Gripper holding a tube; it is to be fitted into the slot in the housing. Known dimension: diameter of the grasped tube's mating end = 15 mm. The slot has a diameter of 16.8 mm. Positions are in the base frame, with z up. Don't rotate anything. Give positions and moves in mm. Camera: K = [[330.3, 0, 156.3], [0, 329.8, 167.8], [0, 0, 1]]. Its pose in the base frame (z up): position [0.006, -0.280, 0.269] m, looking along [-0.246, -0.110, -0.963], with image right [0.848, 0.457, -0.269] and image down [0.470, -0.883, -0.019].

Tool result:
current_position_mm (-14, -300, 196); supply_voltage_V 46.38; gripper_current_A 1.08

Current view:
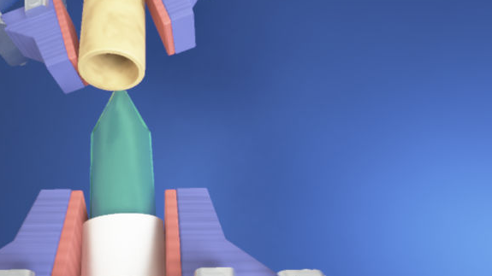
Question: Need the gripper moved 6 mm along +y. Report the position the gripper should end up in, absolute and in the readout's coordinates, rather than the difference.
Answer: (-14, -294, 196)
